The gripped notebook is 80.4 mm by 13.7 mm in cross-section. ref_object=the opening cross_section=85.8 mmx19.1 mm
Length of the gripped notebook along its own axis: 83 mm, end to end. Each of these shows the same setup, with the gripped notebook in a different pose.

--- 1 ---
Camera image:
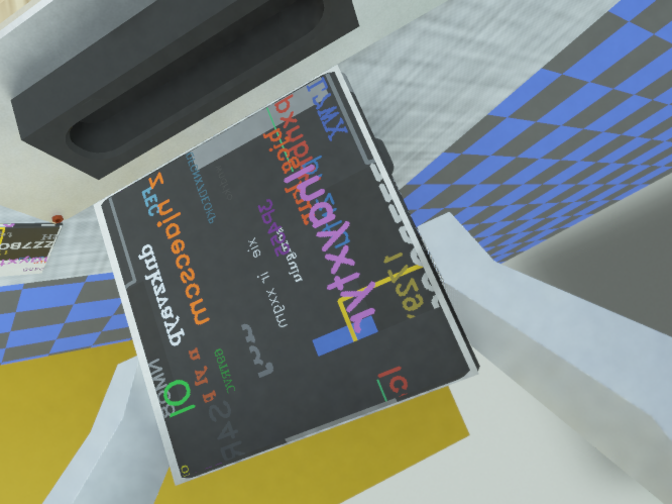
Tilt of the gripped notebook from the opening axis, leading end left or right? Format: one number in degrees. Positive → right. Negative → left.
0

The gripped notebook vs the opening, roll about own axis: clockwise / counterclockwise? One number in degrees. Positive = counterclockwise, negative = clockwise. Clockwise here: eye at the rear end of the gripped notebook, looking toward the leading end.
0

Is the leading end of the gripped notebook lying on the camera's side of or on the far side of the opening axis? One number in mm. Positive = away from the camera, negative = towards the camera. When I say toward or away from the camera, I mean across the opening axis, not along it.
0.0

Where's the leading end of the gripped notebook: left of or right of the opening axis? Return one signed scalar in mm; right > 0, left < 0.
0.0

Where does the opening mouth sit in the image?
(193, 82)

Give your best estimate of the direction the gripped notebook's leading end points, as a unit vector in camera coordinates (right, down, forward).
[-0.34, -0.91, 0.24]

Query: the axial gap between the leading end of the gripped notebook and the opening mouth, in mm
23.0 mm

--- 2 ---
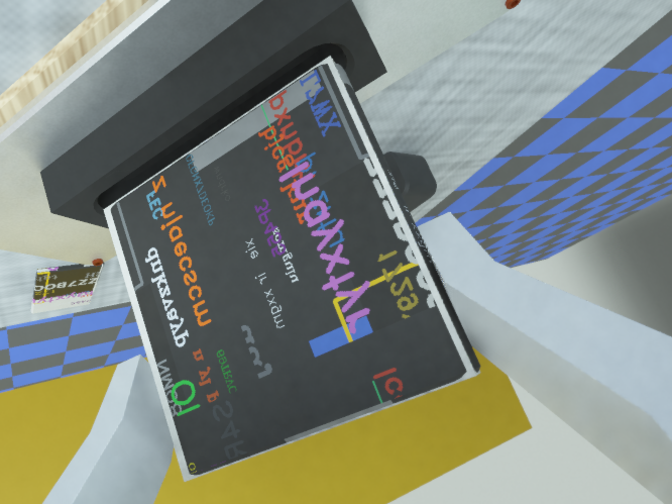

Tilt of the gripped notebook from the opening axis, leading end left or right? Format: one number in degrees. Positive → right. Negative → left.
0

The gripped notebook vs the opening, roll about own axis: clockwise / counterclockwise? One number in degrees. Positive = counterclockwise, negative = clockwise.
0

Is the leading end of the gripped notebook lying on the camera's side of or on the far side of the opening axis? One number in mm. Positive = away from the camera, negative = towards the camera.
-1.6

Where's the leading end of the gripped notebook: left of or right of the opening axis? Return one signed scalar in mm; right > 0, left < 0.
0.4

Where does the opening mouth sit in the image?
(215, 144)

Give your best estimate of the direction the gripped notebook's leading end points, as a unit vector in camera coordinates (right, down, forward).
[-0.34, -0.91, 0.24]

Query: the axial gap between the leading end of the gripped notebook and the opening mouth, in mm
2.2 mm

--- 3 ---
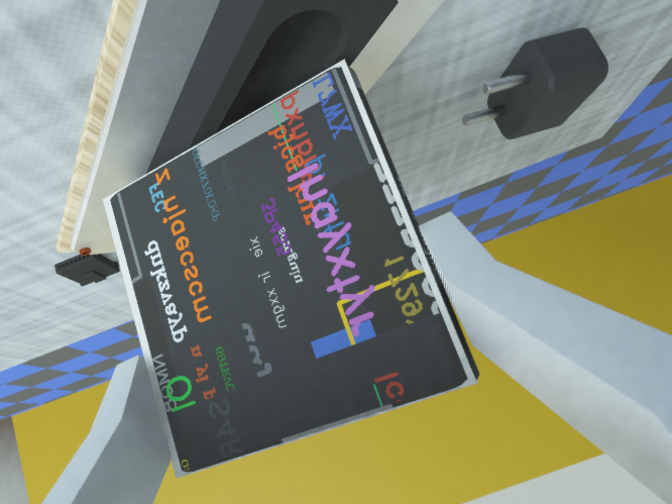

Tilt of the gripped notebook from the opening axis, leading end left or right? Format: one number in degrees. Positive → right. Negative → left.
1

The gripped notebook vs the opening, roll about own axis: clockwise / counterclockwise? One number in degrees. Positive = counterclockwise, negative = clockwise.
-36

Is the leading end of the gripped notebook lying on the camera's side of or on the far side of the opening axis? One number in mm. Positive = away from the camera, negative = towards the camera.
-4.4

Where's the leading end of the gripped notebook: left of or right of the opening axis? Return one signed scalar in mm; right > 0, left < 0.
-6.6

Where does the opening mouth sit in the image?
(247, 139)

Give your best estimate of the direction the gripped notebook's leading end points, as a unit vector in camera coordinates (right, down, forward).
[-0.31, -0.93, 0.22]

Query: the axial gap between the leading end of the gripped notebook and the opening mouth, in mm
1.5 mm

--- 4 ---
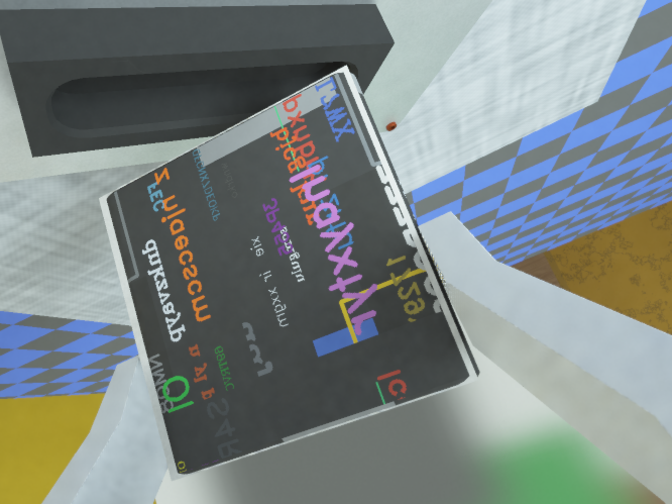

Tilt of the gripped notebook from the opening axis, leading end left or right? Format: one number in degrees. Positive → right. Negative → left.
1

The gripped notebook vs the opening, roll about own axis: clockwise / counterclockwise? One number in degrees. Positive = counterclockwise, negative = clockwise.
38

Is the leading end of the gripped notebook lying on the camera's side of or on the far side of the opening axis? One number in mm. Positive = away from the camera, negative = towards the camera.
6.3

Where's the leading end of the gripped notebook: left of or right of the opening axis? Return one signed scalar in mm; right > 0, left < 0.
-3.0

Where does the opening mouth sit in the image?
(218, 98)

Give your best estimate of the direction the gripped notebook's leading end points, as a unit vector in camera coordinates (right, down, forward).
[-0.31, -0.92, 0.24]

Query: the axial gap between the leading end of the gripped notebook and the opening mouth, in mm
10.1 mm

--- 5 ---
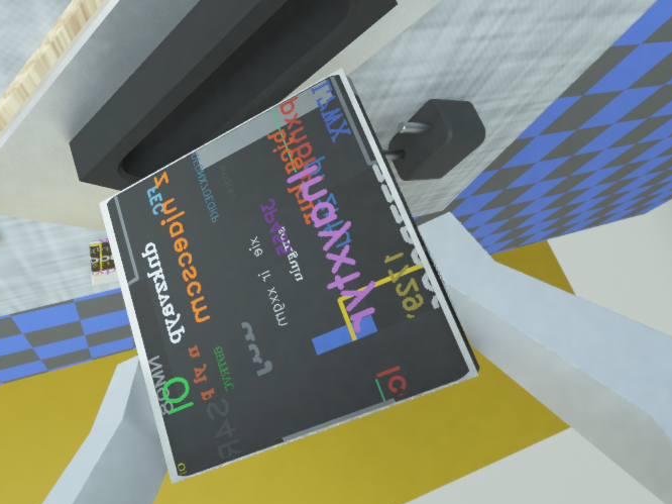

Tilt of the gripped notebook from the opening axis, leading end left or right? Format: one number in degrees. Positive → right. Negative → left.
1

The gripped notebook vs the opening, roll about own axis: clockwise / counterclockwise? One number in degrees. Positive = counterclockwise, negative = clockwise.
-16

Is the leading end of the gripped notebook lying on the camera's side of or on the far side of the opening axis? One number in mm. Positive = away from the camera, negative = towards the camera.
2.8

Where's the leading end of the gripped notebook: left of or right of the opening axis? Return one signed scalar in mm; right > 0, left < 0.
-5.6

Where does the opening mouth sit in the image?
(225, 100)

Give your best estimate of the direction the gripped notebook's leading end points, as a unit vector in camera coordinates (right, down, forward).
[-0.32, -0.91, 0.27]

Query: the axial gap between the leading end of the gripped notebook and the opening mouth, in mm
12.8 mm

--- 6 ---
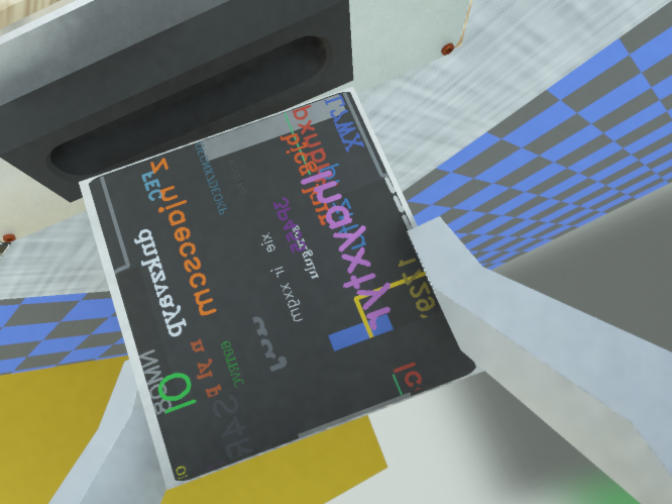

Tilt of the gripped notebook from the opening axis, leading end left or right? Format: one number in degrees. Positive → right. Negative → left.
0

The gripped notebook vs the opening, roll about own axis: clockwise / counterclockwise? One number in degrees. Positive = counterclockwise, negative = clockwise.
-8

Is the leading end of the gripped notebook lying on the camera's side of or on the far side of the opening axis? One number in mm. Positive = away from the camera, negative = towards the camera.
-0.6

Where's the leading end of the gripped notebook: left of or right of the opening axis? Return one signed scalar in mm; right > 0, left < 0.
6.0

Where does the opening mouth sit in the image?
(189, 115)

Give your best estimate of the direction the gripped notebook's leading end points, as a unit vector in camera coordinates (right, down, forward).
[-0.34, -0.91, 0.24]

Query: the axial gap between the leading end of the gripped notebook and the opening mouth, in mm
12.9 mm
